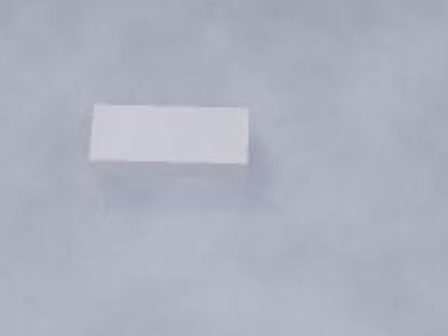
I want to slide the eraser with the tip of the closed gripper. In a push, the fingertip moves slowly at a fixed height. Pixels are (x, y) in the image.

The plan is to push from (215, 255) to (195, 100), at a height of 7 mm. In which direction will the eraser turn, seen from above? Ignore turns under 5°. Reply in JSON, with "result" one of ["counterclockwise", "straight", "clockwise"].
{"result": "counterclockwise"}
